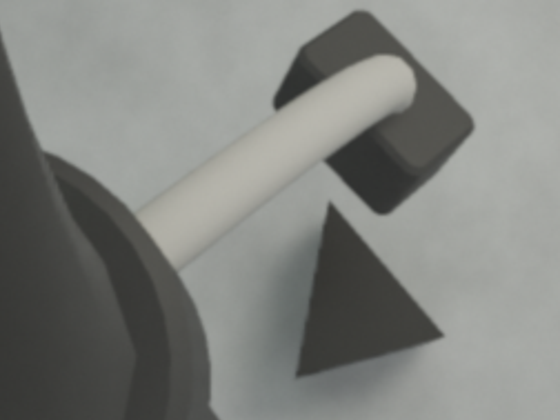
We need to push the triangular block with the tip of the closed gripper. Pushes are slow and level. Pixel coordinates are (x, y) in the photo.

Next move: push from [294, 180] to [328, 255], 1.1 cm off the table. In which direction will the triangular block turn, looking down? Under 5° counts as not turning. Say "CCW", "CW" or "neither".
CW
